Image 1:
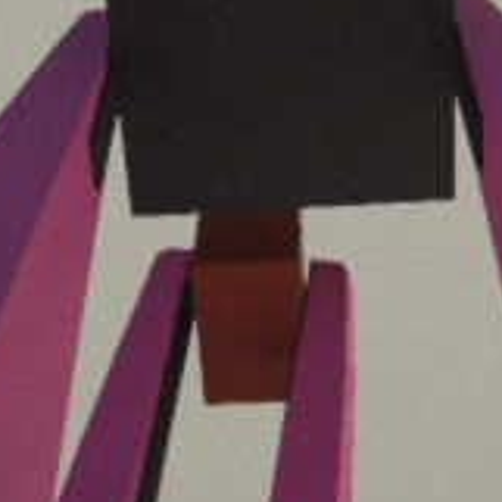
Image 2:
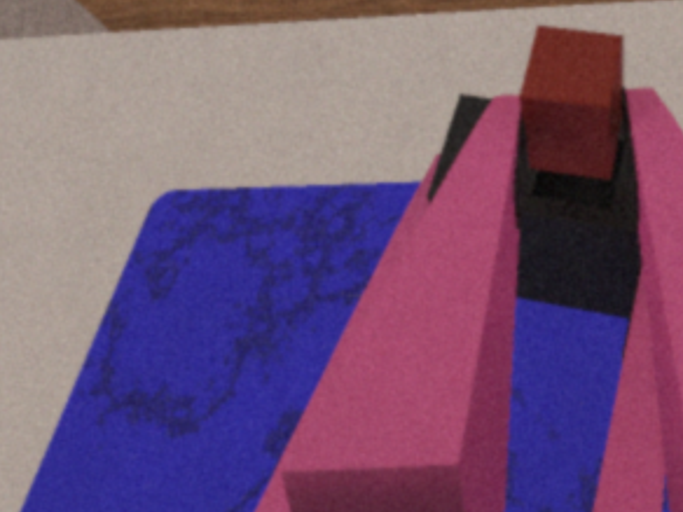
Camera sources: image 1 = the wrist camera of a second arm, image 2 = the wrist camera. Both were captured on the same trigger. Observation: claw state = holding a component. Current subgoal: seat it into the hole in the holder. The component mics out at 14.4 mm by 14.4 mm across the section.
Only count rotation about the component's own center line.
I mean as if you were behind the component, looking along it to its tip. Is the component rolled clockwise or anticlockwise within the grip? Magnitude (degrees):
clockwise, 12.4°
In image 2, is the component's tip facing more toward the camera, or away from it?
away
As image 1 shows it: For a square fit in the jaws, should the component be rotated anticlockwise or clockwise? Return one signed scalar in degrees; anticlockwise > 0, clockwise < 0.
-12.4
